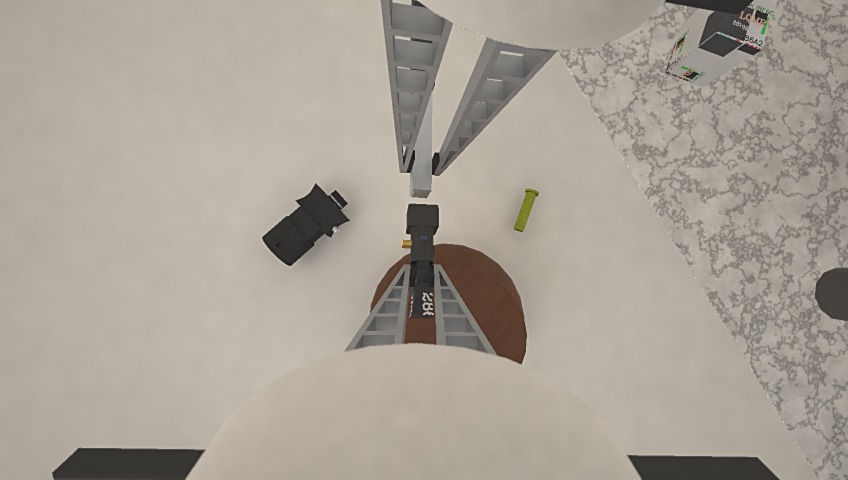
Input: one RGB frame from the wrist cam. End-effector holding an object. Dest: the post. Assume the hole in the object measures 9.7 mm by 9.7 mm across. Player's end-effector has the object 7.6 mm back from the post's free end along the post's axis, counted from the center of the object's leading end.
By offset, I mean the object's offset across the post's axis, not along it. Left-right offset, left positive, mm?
-1.0 mm
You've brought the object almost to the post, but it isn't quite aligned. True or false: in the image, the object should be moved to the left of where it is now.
True
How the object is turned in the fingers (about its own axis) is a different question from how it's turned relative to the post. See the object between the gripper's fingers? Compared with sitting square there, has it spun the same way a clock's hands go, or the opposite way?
It has spun the same way as a clock's hands, by 6°.
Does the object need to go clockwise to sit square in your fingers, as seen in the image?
No
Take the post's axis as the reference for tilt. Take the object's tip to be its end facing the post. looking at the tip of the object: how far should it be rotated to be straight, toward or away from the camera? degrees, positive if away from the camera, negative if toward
-3°
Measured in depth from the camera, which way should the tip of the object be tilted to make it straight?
Toward the camera
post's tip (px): (420,195)
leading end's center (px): (422,209)
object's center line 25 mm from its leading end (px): (421,259)
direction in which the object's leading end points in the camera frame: [0.01, -0.96, 0.27]
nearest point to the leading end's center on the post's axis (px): (420,210)
